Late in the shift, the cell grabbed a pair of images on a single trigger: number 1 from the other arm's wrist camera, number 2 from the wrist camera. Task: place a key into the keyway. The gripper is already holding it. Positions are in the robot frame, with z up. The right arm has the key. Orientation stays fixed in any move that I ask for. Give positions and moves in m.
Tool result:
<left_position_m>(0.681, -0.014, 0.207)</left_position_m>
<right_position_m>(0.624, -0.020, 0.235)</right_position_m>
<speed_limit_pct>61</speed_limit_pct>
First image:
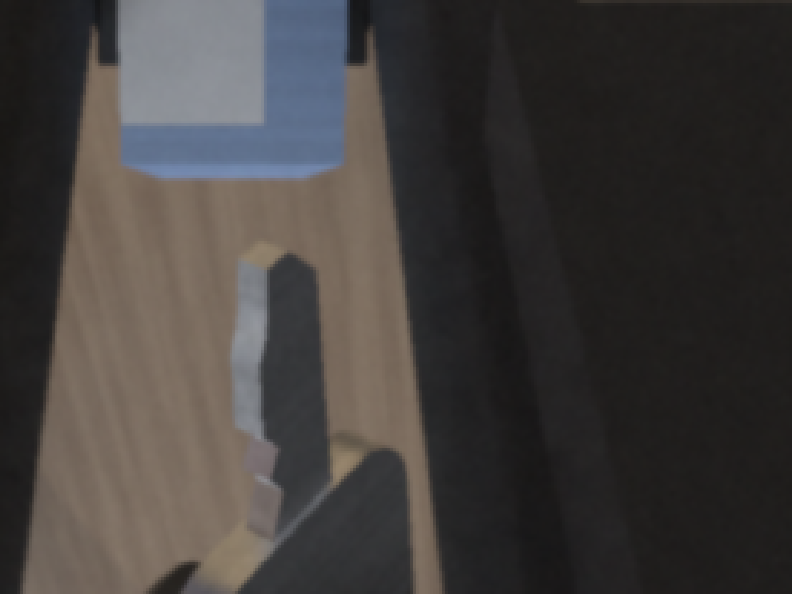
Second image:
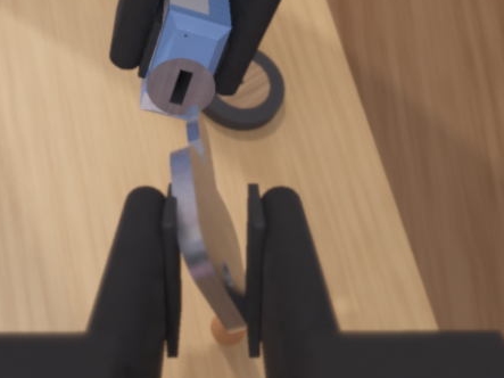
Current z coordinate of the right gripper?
0.235
